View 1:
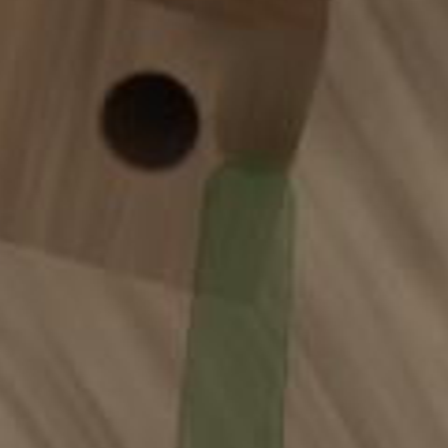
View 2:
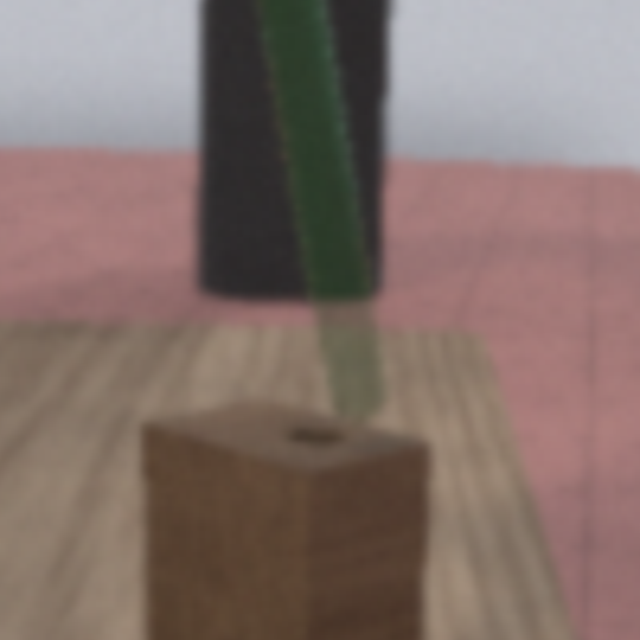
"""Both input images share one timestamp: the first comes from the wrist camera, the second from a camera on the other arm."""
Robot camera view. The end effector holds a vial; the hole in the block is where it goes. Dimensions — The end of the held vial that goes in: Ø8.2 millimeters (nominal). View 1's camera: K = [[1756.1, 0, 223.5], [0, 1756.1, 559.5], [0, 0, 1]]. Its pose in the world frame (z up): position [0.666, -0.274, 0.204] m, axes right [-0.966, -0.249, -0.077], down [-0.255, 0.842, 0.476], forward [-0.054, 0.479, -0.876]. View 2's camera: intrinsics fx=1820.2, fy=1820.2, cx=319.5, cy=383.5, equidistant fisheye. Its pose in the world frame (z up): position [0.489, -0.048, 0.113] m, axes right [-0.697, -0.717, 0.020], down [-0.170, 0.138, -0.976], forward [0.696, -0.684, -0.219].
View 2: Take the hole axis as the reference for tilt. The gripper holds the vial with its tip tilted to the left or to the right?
The tip is tilted to the right.

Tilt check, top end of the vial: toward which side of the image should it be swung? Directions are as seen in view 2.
Right

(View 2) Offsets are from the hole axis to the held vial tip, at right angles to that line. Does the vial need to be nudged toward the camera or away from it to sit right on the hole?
Away from it

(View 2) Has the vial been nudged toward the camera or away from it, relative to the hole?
Toward it

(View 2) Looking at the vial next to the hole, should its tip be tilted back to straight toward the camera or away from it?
Its tip should be tilted back toward the camera.

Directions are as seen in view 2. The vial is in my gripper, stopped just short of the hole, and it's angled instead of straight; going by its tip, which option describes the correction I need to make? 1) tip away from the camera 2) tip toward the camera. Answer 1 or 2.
2
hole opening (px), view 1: (149, 122)
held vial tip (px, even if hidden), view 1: (251, 176)
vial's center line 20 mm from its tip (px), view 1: (239, 328)
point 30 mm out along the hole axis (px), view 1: (104, 225)
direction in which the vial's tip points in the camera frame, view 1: [0.06, -0.76, 0.65]
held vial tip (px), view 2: (362, 416)
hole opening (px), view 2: (317, 435)
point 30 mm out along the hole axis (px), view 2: (321, 233)
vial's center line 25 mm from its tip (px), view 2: (336, 261)
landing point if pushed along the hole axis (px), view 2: (361, 449)
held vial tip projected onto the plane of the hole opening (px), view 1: (254, 160)

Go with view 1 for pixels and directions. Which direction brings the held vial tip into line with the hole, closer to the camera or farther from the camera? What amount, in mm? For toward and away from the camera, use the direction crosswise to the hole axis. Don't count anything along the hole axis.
0.1 mm closer
